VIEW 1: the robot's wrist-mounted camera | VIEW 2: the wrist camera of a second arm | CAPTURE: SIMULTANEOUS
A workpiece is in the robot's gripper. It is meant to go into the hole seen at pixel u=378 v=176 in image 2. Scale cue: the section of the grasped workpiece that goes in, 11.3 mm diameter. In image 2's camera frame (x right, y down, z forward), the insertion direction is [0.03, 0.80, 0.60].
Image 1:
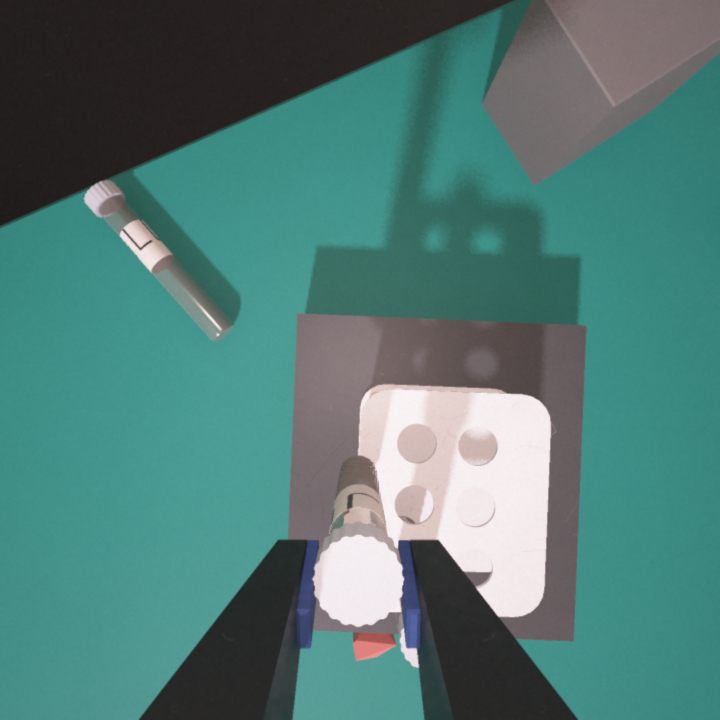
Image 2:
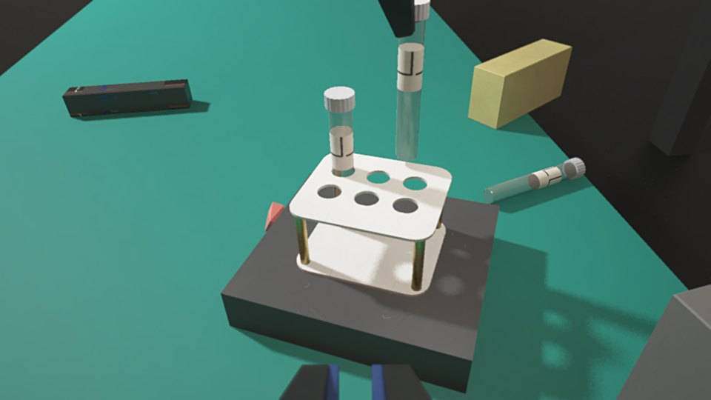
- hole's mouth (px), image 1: [414, 504]
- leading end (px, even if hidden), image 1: [358, 473]
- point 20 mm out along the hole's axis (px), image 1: [422, 525]
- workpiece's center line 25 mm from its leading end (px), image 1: [358, 494]
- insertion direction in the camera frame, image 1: [0.00, 0.00, 1.00]
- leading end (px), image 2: [406, 155]
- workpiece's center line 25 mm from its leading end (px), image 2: [408, 112]
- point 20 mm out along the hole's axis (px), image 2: [378, 142]
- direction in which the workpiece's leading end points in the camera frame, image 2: [0.03, 0.80, 0.60]
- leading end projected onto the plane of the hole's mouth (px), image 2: [406, 161]
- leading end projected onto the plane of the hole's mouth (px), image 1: [358, 470]

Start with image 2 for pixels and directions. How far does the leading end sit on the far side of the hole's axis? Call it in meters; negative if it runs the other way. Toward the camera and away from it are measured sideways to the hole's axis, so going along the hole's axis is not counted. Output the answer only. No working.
0.0145

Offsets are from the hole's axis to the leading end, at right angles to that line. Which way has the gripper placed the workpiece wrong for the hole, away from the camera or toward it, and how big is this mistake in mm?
Away from the camera, 14.5 mm.

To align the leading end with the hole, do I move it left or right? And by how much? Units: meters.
0.0139 m left
